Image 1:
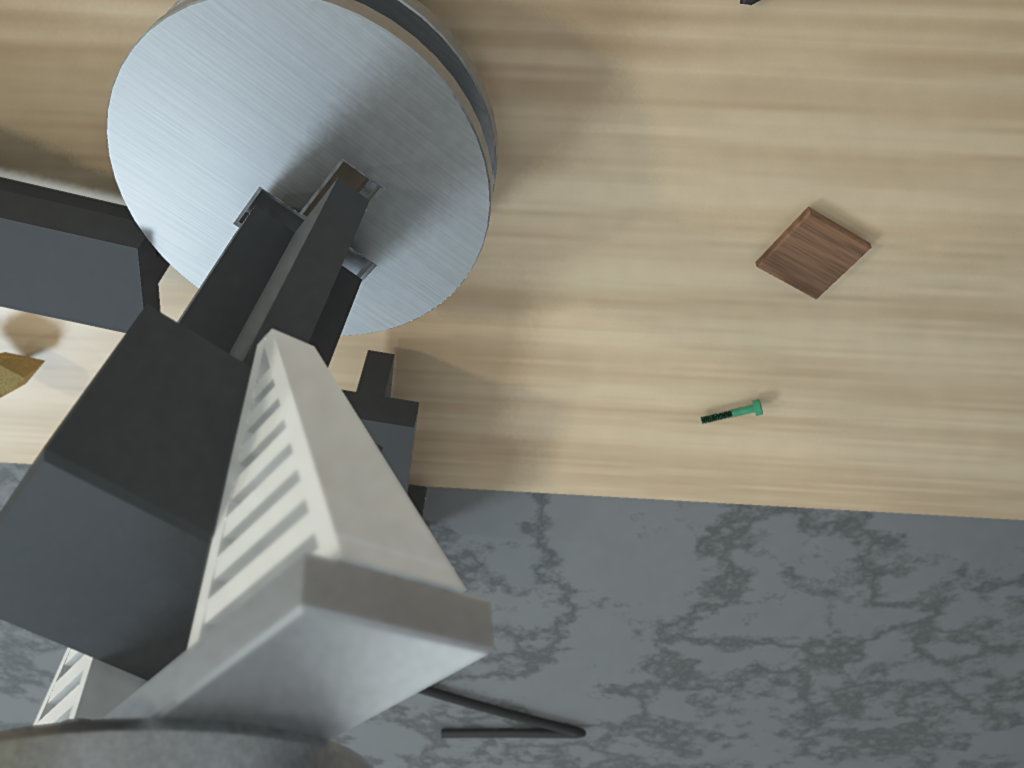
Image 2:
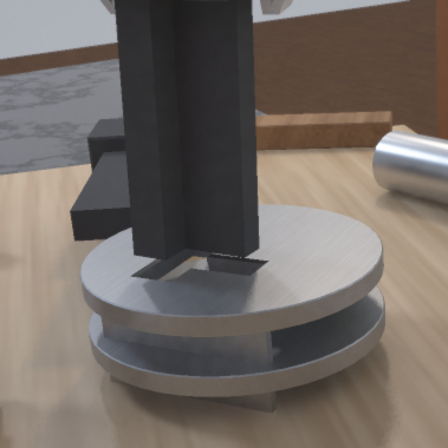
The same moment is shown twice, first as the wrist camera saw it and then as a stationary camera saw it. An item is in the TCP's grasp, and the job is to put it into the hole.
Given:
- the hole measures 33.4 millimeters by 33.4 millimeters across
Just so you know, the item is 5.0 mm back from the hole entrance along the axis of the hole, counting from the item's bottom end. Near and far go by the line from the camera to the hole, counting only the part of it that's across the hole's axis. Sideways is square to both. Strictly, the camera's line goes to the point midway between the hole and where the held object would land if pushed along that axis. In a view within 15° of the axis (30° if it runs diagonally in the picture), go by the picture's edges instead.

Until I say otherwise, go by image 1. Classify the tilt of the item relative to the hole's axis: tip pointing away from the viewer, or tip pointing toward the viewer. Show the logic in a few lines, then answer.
Tip at (319, 231)
50 mm back along its center line: (257, 355)
If it were straight, that would be at (264, 365)
The difference has a component of 6.6 px toward the viewer
At about 3.37 px/mm, that's 6.6 / 3.37 = 2.0 mm
Its rear end leans asin(2.0 / 50) = 2° that way, so its tip points away from the viewer
Answer: Away
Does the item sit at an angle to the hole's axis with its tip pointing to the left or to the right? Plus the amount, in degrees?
Right, 2 deg
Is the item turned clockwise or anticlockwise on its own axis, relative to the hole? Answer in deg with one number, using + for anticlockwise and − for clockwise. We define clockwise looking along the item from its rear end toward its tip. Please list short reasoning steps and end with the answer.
Across its tip, its midline runs from (264, 192) to (372, 268)
Matched to the hole, that would run from (264, 192) to (372, 268)
So it's rolled about 0°
Answer: 0
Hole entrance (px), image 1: (326, 219)
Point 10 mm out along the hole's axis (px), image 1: (317, 241)
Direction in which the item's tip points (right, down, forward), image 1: [0.07, -0.65, 0.76]
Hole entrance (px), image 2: (209, 261)
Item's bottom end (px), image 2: (206, 246)
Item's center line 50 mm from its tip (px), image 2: (198, 82)
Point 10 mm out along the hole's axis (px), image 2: (206, 231)
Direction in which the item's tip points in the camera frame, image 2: [0.02, 0.93, 0.37]
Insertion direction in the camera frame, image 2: [0.07, 0.92, 0.39]
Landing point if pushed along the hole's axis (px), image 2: (208, 261)
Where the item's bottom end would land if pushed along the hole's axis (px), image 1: (324, 220)
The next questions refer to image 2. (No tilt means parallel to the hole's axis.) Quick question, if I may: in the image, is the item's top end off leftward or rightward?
It is off 3° rightward.
